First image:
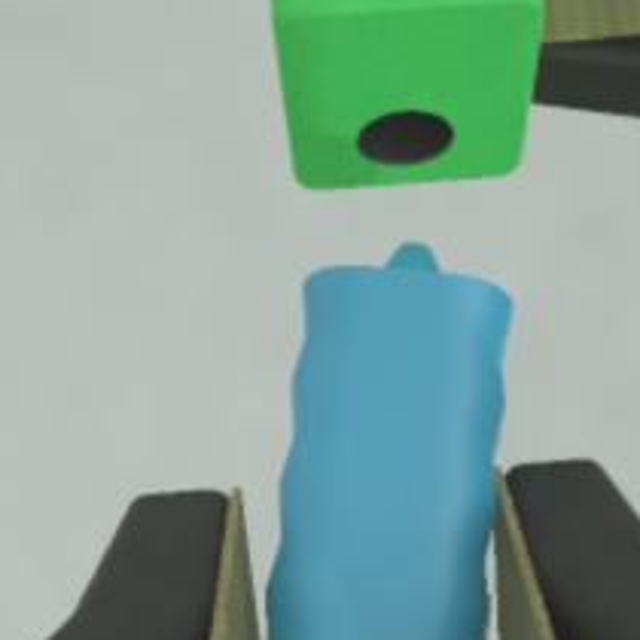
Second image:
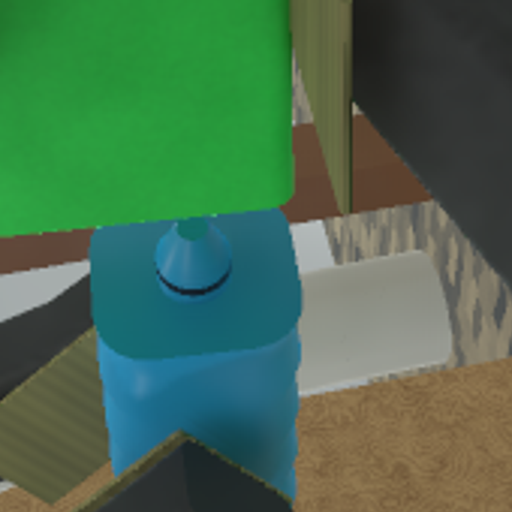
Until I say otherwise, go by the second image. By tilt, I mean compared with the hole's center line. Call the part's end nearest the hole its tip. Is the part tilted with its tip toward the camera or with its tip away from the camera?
It's tilted 10° with its tip toward the camera.
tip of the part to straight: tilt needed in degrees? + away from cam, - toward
+10°
